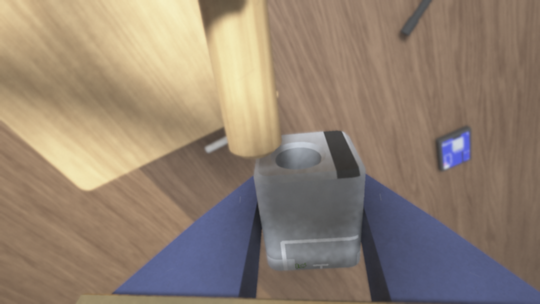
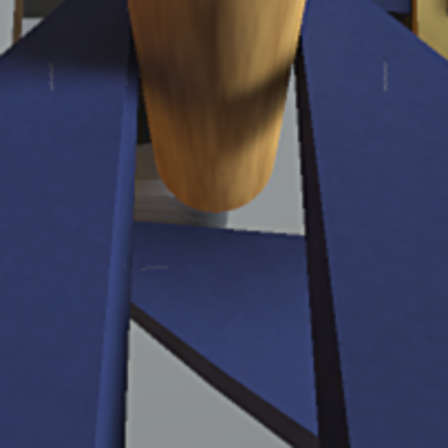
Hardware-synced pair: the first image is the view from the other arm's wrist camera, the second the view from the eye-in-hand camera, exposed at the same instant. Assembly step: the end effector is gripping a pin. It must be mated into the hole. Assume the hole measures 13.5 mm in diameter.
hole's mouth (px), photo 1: x=297, y=154
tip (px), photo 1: x=256, y=149
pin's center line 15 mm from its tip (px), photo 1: x=247, y=90
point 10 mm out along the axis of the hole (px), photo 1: x=295, y=122
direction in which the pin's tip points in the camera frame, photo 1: [0.11, 0.87, 0.48]
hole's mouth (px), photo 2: x=132, y=88
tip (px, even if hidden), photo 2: x=214, y=156
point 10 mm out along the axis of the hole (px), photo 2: x=126, y=61
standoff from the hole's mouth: 8.0 mm
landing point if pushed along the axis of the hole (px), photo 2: x=214, y=174
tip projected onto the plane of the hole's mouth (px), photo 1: x=260, y=176
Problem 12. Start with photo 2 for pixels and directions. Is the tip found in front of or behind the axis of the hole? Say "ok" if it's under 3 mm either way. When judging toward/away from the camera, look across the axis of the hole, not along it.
in front
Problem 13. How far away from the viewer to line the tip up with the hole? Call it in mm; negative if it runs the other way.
11.6
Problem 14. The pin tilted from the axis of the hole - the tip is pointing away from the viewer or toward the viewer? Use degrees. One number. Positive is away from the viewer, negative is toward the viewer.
0
